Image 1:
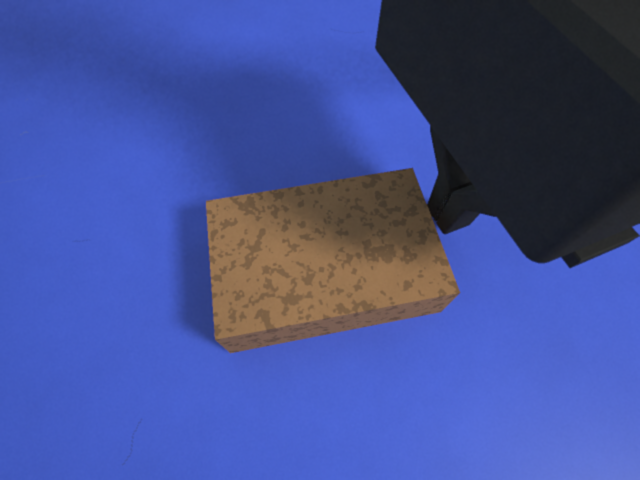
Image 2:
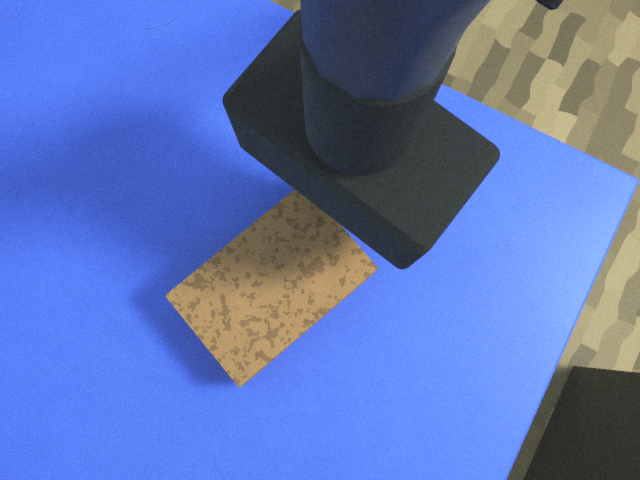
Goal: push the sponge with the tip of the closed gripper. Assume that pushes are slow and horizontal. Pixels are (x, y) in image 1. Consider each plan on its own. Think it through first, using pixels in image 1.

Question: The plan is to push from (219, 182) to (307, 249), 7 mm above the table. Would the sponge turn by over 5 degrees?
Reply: Center of mass: (324, 257)
The line of the push goes through the center of mass.
The fingertip meets that side 39° from head-on, so it slides along it, and the force ends up right of the center of mass.
That turns it counterclockwise.
Answer: Yes

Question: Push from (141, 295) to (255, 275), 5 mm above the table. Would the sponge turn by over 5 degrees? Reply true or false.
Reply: Center of mass: (324, 257)
Looking along the push, its line passes 1 mm left of the center of mass.
That leaves almost no lever to turn it.
Answer: false
